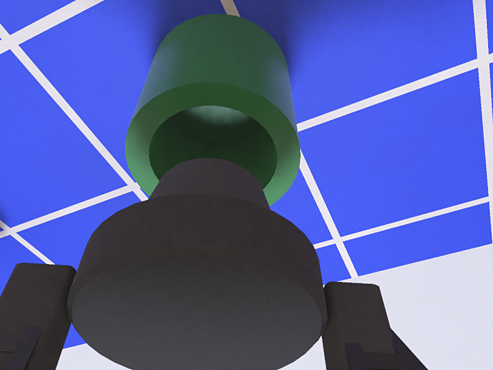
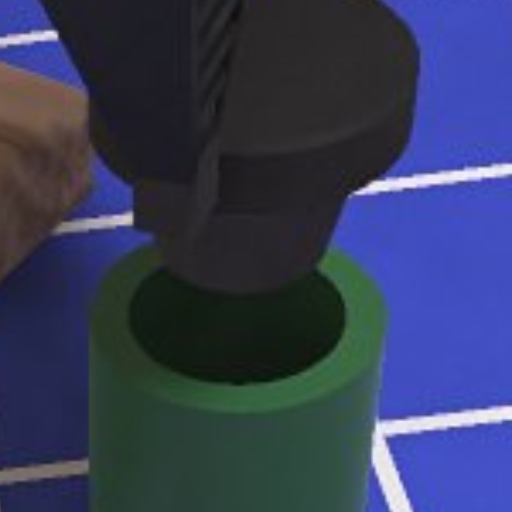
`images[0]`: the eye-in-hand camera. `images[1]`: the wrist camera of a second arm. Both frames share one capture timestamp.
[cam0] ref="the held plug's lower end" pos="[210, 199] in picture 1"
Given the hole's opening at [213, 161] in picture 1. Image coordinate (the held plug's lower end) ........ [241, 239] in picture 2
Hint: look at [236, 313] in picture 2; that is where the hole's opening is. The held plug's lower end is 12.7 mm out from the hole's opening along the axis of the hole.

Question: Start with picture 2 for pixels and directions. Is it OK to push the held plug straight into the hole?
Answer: Yes. It's lined up and straight, so guide it straight in.
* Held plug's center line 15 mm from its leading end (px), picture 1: [205, 257]
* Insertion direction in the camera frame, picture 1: [0.00, -0.67, 0.74]
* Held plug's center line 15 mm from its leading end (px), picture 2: [246, 145]
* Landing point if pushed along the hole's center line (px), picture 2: [237, 313]
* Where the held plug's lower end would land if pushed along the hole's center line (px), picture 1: [214, 161]

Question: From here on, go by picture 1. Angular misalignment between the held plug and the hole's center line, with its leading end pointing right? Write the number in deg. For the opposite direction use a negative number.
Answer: 0
